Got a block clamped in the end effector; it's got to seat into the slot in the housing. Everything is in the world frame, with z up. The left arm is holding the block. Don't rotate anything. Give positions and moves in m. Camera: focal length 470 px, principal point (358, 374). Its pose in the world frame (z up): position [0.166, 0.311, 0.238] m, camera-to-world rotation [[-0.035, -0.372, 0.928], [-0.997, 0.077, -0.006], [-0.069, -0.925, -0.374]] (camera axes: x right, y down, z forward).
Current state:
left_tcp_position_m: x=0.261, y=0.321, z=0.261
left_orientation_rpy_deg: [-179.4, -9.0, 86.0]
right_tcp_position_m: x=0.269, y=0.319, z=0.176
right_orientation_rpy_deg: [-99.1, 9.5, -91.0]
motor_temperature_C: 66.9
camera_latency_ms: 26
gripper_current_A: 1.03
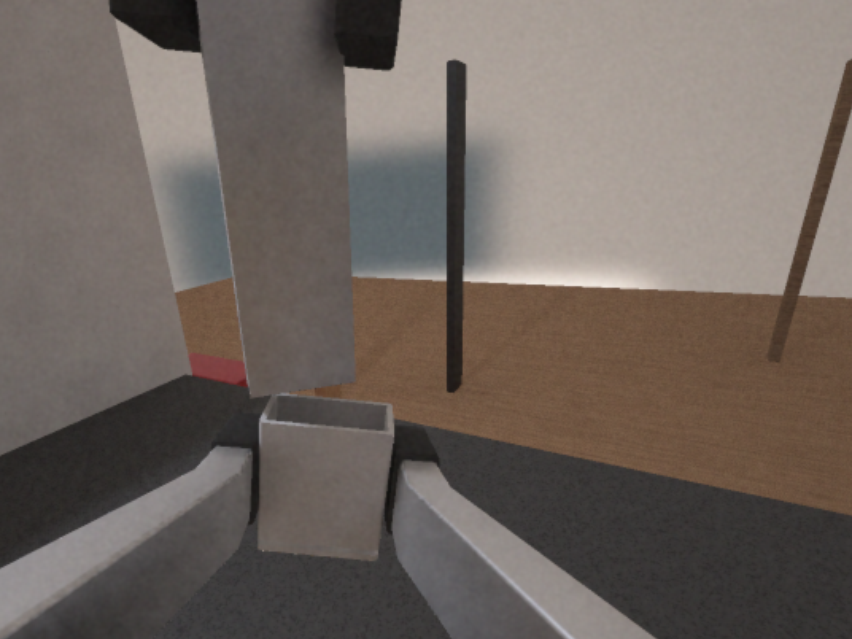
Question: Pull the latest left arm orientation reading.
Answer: [-179.4, -9.0, 86.0]
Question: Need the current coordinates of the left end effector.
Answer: x=0.261, y=0.321, z=0.261
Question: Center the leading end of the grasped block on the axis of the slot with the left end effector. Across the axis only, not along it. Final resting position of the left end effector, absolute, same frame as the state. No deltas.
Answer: x=0.256, y=0.314, z=0.260
